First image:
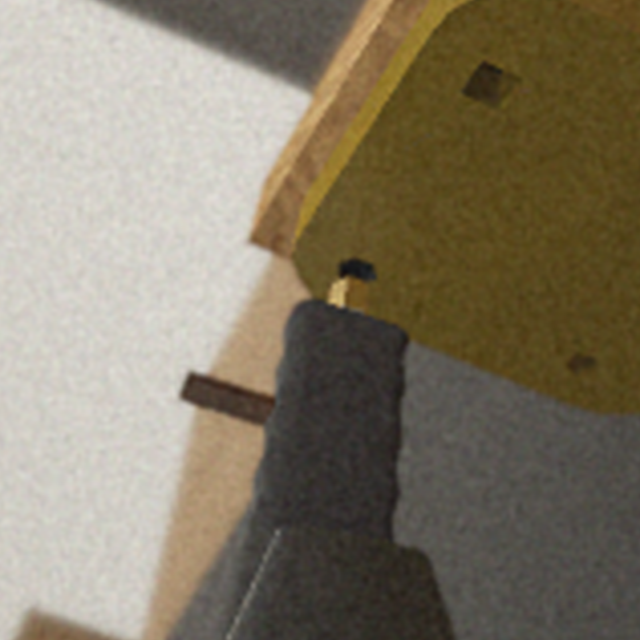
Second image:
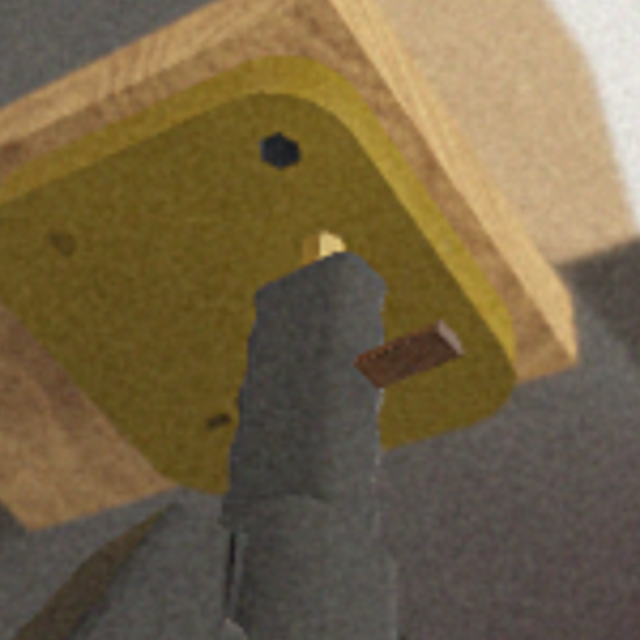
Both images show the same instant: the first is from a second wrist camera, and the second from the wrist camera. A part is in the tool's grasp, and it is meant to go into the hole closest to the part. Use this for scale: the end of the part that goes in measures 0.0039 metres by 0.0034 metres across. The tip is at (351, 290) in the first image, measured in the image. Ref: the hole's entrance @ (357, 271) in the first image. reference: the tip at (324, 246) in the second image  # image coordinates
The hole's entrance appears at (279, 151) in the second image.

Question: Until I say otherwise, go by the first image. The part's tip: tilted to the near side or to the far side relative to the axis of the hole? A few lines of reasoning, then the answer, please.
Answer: If it were straight, the part would be seen about 51° from end-on
It's seen about 47° from end-on
Its tail end leans 51 - 47 = 4° to the near side, so its tip points to the far side
Final answer: Far side
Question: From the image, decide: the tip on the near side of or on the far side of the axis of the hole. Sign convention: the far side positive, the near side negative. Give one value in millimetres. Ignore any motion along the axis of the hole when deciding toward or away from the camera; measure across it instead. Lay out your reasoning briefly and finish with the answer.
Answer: The first image: tip at (351, 290), hole at (357, 271)
The second image: tip at (324, 246), hole at (279, 151)
Let g be the gap along the axis, d the offset away from the first image's camera, and s the offset to the right in the first image
s ≈ -0.3 mm
In the first image it looks 1.8 mm out along the axis: 0.77 g + 0.64 d = 1.8
In the second image it looks 5.9 mm across the axis (right is positive): -0.89 d - 0.46 s = 5.9
Solving: g = 7.7 mm, d = -6.5 mm
Final answer: -6.5
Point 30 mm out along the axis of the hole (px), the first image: (311, 574)
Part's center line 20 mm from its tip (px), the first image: (325, 492)
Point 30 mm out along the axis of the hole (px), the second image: (210, 431)
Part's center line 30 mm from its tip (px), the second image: (287, 609)
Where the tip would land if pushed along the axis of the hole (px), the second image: (333, 188)
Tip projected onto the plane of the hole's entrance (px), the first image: (360, 228)
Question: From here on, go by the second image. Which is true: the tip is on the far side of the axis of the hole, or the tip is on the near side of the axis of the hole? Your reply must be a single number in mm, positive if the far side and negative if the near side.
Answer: 3.0
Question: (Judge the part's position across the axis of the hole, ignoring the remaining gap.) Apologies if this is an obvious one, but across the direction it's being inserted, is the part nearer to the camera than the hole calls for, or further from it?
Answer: further
